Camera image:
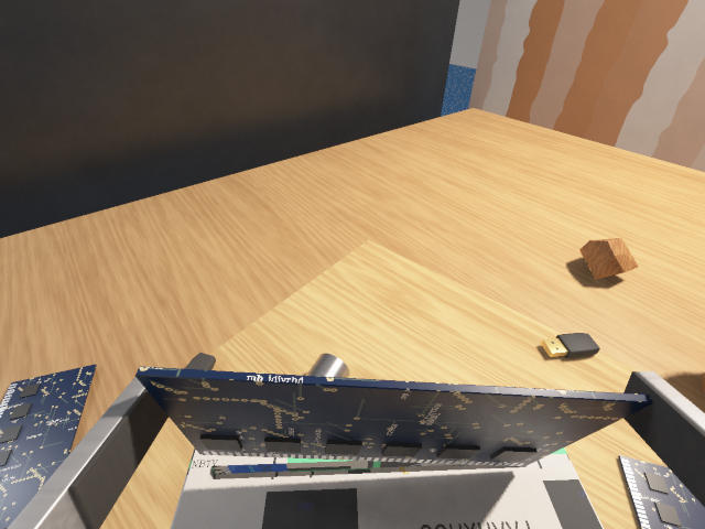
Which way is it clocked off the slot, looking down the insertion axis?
Clockwise
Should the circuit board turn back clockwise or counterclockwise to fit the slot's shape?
counterclockwise
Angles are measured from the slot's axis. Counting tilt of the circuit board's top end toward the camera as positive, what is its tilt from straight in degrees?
7°
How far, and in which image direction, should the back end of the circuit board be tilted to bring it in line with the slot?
7° to the left
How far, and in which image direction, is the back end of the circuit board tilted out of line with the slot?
7° to the right
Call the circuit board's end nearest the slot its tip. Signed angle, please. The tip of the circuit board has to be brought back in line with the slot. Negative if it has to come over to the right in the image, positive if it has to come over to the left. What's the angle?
-7°
